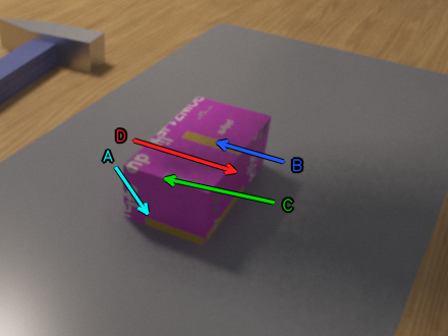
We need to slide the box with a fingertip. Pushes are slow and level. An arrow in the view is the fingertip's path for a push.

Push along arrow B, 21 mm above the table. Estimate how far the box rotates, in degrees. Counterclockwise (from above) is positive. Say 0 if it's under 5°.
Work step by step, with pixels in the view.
The push goes from (282, 161) to (218, 142).
In the view, it goes mostly left.
The center of mass is at (200, 164). Projected to the push's height, it's at (201, 154).
The push's line passes above the center of mass.
Pushing left, above the center of mass, turns it counterclockwise.
Answer: 38
